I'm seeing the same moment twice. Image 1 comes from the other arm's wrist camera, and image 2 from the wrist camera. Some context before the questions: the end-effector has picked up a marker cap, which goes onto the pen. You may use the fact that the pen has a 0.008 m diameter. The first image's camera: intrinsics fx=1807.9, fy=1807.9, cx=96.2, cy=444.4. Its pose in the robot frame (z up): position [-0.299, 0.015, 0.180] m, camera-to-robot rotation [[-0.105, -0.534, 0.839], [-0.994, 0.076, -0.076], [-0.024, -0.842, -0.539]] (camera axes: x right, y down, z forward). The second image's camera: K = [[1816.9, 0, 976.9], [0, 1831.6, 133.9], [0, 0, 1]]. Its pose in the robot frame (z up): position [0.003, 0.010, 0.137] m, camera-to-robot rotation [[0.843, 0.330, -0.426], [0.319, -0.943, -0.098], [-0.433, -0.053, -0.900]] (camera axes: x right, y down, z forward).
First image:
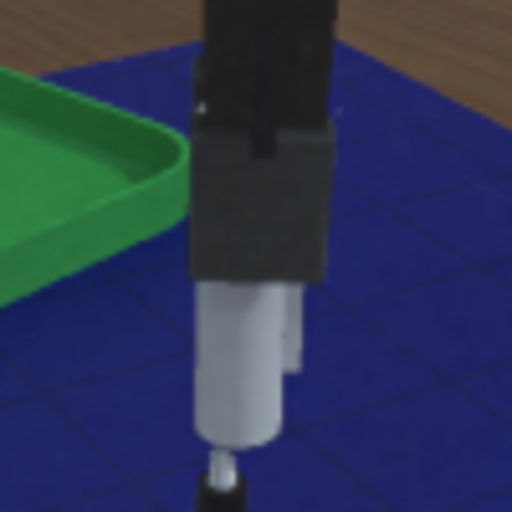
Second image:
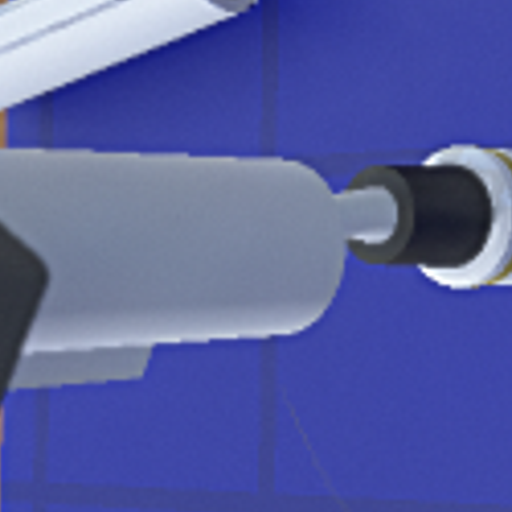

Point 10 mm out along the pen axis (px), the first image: (223, 388)
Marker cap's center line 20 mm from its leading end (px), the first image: (240, 299)
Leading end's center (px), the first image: (237, 427)
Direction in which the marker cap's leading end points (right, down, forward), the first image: [0.02, 0.85, 0.52]
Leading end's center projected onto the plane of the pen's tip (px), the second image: (318, 247)

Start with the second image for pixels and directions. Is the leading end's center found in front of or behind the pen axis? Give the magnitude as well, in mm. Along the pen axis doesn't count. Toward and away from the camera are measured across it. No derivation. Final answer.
Behind, 0.2 mm

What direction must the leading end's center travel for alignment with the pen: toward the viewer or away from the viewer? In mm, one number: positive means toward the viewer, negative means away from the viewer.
0.2

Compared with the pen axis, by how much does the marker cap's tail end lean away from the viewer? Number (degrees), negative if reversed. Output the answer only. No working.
-1

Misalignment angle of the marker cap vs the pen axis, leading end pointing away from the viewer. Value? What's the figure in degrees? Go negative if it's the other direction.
1
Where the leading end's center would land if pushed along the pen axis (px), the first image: (237, 446)
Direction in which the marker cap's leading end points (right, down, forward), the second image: [0.42, 0.05, 0.91]
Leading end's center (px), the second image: (283, 247)
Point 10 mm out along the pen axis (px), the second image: (205, 211)
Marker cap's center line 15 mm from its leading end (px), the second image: (94, 249)
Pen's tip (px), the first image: (222, 449)

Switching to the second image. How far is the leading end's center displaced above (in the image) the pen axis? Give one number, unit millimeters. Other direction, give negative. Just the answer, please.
-2.3
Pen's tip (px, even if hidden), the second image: (321, 213)

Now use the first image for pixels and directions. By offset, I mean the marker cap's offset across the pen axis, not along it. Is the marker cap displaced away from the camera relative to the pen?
Yes
